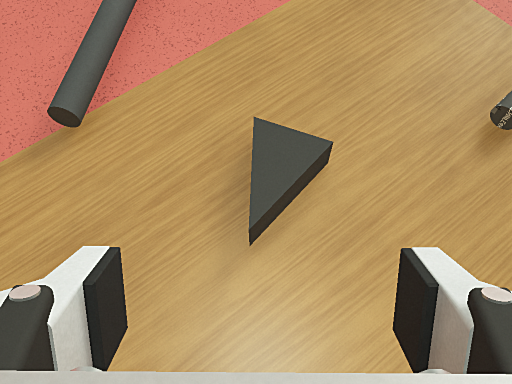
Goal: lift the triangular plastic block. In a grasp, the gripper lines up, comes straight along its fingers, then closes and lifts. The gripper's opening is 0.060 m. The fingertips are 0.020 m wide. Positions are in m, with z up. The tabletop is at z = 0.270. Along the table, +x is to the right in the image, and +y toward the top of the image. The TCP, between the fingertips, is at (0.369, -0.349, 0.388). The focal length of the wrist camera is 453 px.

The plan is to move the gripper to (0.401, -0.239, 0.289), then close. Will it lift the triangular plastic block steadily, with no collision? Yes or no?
No

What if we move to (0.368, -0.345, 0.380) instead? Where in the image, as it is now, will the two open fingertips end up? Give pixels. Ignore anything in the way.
(132, 280) and (381, 281)
